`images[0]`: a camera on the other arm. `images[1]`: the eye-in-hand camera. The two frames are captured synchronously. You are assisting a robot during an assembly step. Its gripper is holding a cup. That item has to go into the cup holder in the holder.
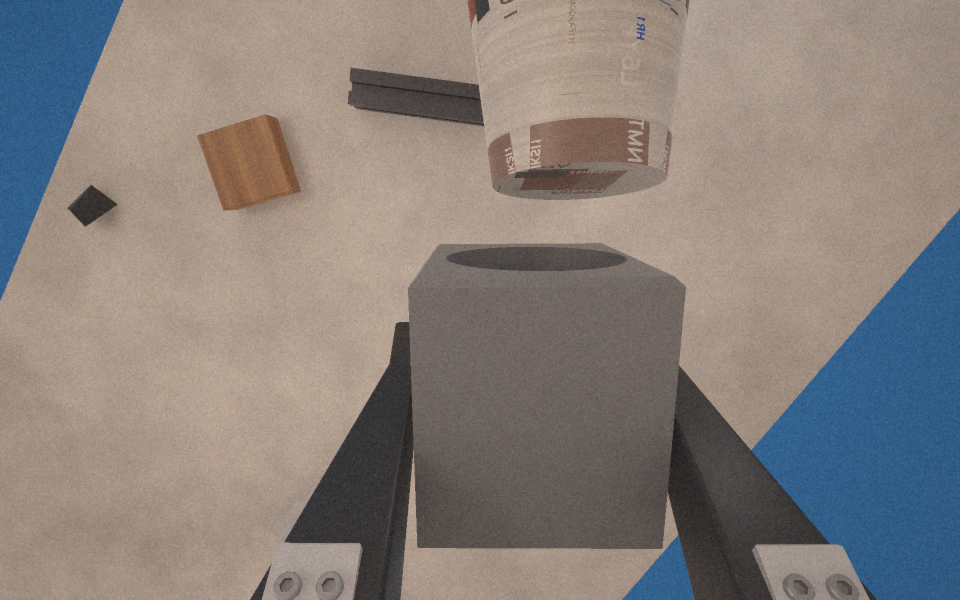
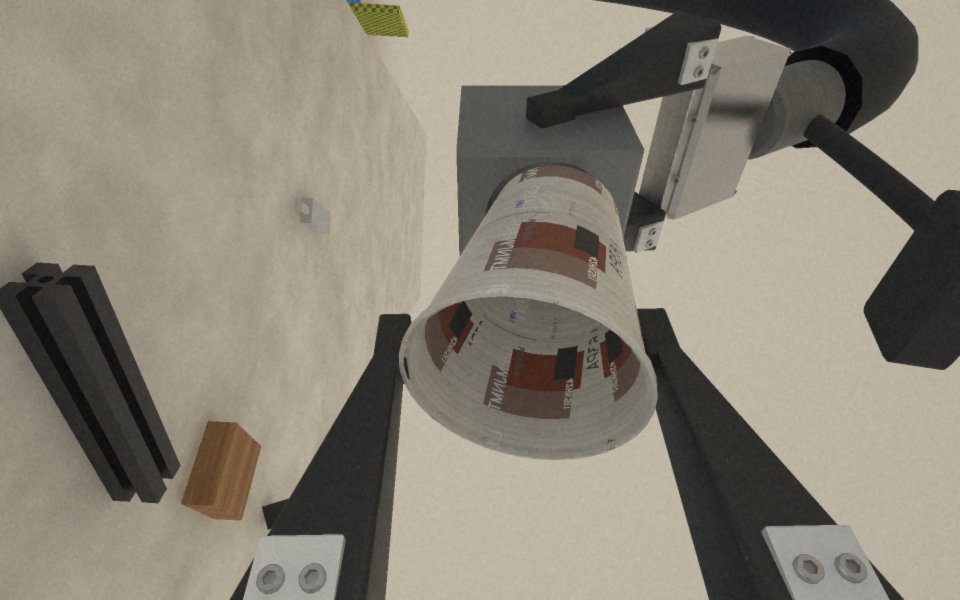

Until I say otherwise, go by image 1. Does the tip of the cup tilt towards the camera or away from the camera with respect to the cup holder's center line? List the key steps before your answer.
If it were straight, the cup would be seen about 90° from end-on
It's seen about 102° from end-on
Its tail end leans 102 - 90 = 12° away from the camera, so its tip points towards the camera
Final answer: towards

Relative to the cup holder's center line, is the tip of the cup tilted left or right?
right

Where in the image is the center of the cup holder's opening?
(534, 256)

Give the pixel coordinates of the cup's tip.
(576, 184)

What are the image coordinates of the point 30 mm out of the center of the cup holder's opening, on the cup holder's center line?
(536, 151)

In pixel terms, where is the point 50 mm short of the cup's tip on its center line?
(575, 7)

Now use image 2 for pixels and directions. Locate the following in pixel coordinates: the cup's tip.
(554, 222)

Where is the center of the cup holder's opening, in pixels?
(545, 217)

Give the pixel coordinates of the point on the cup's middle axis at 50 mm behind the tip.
(537, 309)

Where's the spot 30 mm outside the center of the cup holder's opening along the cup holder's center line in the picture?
(552, 259)

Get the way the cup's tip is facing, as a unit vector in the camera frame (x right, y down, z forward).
[0.23, -0.68, 0.70]

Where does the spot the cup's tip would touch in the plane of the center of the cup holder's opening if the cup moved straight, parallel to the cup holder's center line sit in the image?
(549, 193)

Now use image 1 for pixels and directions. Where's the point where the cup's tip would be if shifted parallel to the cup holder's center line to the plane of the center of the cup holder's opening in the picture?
(574, 256)

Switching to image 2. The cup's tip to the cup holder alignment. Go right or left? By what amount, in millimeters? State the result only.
left, 3.1 mm
